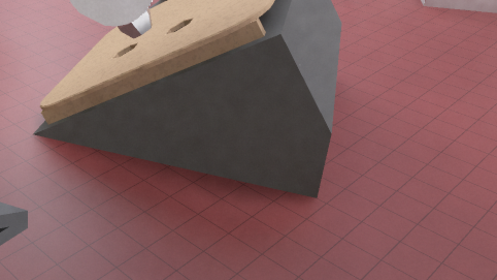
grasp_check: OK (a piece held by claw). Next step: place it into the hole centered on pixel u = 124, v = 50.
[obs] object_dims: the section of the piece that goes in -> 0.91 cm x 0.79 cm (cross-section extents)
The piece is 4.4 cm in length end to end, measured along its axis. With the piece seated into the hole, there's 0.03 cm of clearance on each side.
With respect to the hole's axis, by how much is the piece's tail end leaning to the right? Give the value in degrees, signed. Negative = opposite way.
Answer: -4
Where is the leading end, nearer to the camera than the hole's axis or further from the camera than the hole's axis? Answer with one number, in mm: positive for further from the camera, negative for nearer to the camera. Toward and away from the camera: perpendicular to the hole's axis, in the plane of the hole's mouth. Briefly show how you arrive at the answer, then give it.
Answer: Leading end at [142, 32], hole at [124, 50]
Gap along the axis ≈ 11.9 mm
Pushed straight in, it lands at [166, 73]
Its miss has a component of 39.6 px nearer to the camera
Scale that way ≈ 0.75 px/mm
Offset = 39.6 / 0.75 = 52.8 mm
Final answer: -52.8
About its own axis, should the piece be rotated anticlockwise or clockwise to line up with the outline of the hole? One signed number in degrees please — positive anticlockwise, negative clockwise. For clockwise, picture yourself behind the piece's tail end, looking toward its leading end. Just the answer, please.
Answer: -14
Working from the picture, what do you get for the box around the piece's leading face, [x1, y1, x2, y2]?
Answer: [133, 25, 151, 38]
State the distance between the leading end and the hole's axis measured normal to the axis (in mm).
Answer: 53.5 mm
